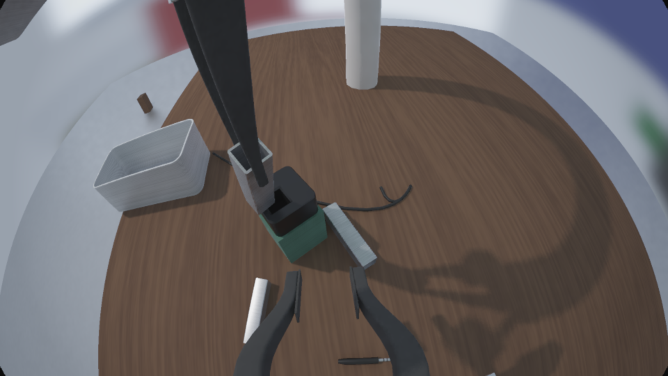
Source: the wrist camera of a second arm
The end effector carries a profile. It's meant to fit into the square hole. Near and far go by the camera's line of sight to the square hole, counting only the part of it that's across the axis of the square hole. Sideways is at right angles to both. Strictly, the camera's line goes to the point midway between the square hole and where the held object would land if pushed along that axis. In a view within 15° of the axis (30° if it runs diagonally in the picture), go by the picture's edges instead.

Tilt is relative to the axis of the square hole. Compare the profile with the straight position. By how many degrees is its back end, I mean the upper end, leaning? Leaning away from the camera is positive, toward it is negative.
-20°

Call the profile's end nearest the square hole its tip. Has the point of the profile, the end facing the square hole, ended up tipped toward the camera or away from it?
Away from it

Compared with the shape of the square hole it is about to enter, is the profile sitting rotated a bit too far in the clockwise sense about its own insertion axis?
No

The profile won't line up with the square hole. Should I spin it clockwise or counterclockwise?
Spin it 8° clockwise.

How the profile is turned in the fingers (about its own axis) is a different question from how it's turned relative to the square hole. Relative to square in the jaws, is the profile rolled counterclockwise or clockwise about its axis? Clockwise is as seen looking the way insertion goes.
counterclockwise

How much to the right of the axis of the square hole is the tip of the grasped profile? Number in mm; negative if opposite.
-13.1

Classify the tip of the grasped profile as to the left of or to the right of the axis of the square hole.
left

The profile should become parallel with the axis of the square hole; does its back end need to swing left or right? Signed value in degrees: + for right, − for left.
-5

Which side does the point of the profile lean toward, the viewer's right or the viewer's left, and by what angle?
The viewer's left, 5°
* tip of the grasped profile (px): (260, 200)
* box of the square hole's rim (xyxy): [261, 187, 290, 213]
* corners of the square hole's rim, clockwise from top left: (261, 198), (279, 187), (290, 201), (271, 213)
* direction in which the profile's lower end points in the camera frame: [-0.21, 0.36, 0.91]
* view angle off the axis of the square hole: 38 degrees
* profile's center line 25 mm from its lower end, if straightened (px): (252, 184)
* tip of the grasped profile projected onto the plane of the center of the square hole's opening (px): (261, 203)
